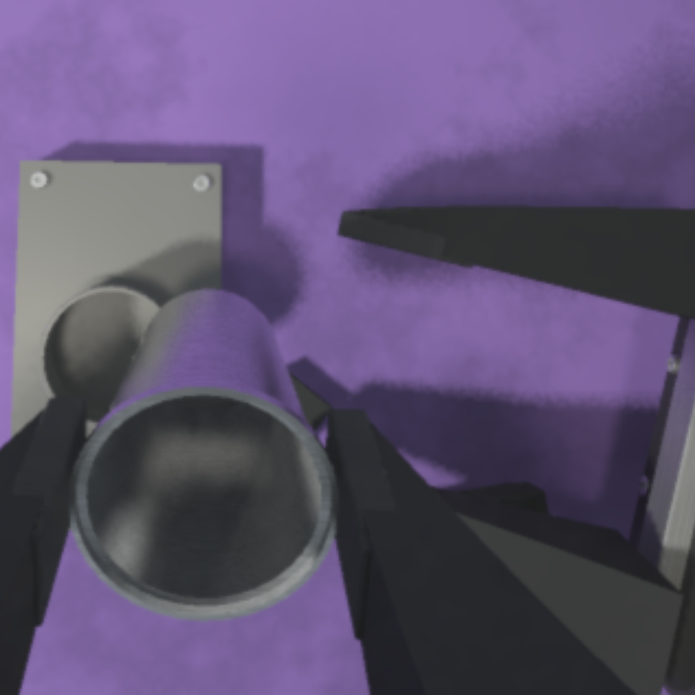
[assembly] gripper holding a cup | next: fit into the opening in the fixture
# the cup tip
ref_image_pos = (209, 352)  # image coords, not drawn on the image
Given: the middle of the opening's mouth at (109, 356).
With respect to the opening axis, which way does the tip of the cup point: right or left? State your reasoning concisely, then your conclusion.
Tip at (209, 352)
50 mm back along its center line: (203, 500)
If it were straight, that would be at (242, 385)
The difference has a component of 35.8 px left
At about 6.44 px/mm, that's 35.8 / 6.44 = 5.6 mm
Its rear end leans asin(5.6 / 50) = 6° that way, so its tip points right
=> Right
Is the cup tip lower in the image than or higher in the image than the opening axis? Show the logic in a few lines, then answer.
Tip at (209, 352), opening at (109, 356)
Gap along the axis ≈ 22.4 mm
Pushed straight in, it lands at (200, 342)
Its miss has a component of 13.3 px up in the image
Scale that way ≈ 4.18 px/mm
Offset = 13.3 / 4.18 = 3.2 mm
=> Higher
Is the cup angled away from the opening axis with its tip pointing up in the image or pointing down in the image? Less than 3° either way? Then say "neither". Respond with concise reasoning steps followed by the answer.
Tip at (209, 352)
50 mm back along its center line: (203, 500)
If it were straight, that would be at (242, 385)
The difference has a component of 119.9 px down in the image
At about 6.68 px/mm, that's 119.9 / 6.68 = 17.9 mm
Its rear end leans asin(17.9 / 50) = 21° that way, so its tip points up in the image
=> Up
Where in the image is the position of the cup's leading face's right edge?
(276, 354)
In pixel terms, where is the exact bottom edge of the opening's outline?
(108, 423)
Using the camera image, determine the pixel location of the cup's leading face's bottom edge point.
(209, 412)
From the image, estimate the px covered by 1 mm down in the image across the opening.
4.2
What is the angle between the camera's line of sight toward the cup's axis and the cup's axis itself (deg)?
27°
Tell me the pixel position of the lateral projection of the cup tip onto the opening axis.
(106, 368)
